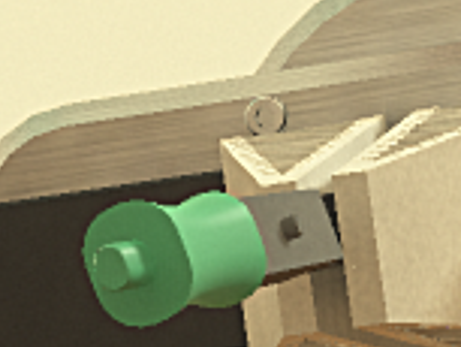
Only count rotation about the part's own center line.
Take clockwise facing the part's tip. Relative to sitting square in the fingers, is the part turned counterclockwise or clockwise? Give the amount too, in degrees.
counterclockwise, 14°
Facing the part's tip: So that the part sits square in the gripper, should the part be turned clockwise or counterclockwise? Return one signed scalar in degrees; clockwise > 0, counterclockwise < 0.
14
